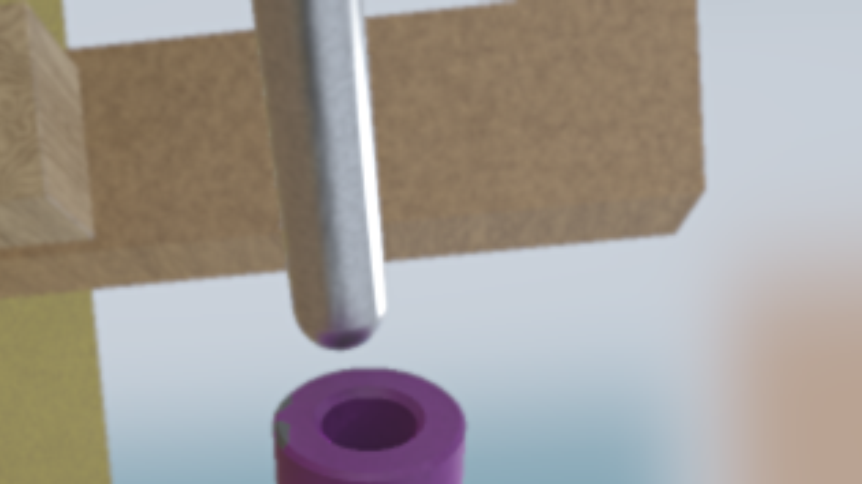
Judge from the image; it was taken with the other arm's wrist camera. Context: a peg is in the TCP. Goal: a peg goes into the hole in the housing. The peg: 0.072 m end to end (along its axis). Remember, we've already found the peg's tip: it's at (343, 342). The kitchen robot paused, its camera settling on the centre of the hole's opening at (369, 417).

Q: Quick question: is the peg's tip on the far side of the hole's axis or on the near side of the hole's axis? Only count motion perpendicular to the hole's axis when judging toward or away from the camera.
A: far side
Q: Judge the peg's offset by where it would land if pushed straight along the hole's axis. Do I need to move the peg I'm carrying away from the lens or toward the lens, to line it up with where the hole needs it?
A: I need to move it toward the lens.
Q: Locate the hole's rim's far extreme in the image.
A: (368, 390)
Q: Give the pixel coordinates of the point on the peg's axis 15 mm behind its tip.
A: (319, 122)
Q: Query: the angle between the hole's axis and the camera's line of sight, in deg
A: 55.8
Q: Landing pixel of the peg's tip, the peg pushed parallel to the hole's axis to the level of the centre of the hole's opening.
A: (343, 379)
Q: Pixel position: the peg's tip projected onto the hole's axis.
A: (369, 380)
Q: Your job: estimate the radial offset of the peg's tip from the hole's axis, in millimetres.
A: 4.9
